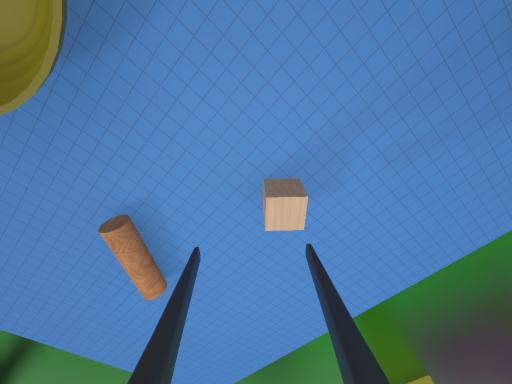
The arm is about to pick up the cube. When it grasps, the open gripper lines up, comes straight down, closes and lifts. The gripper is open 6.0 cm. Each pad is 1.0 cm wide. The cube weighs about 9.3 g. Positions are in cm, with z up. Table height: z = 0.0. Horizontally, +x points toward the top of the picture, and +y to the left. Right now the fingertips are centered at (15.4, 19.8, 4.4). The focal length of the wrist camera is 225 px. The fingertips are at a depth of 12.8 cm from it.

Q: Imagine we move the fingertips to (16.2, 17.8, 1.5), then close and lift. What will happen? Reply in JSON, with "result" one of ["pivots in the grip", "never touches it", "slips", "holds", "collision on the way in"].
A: {"result": "holds"}

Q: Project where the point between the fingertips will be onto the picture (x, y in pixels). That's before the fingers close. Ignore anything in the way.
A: (282, 209)

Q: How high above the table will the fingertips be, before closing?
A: 1.5 cm

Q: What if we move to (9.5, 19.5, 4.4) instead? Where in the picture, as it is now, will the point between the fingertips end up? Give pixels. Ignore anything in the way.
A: (257, 313)

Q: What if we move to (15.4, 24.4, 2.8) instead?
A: (177, 234)

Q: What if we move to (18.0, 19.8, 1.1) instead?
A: (252, 182)
